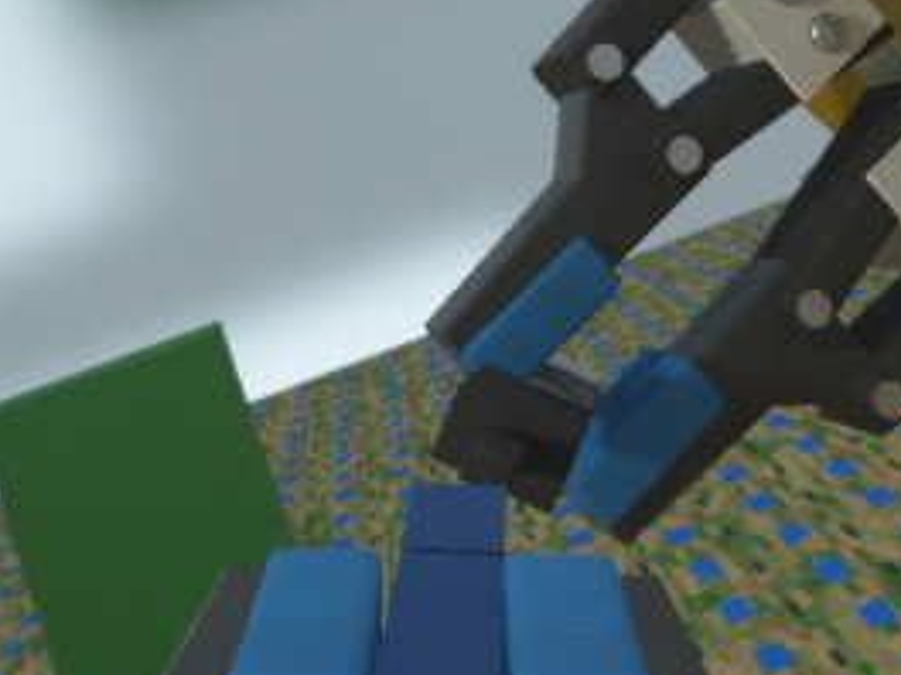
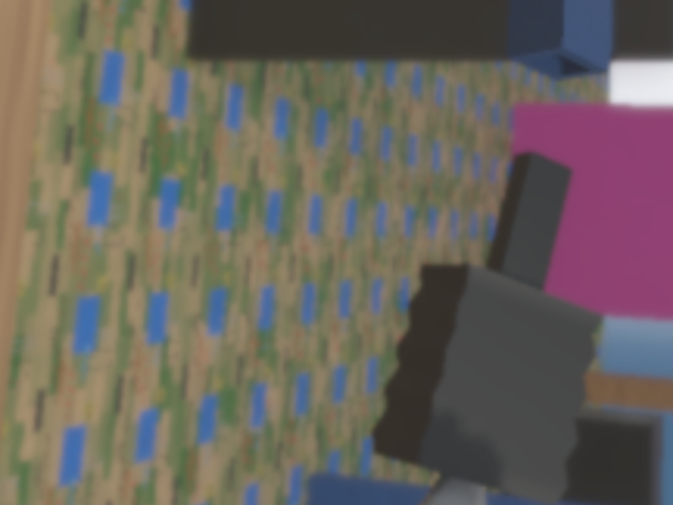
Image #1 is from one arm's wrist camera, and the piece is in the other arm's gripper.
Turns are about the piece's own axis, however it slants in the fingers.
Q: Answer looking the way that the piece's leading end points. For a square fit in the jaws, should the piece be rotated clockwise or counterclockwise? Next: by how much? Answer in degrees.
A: counterclockwise, 29 deg

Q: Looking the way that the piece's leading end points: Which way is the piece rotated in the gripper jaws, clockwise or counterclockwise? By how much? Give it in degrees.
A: clockwise, 29 deg
